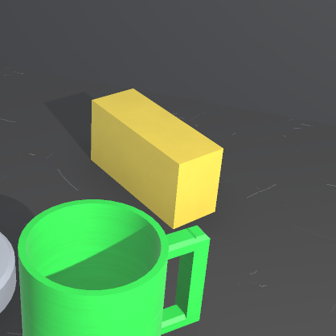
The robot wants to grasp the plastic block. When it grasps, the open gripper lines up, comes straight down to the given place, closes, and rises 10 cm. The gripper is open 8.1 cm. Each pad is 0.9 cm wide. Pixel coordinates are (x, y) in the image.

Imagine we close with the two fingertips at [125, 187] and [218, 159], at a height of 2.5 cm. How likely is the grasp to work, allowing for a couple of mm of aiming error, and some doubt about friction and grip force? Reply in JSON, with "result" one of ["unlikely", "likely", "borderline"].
{"result": "likely"}
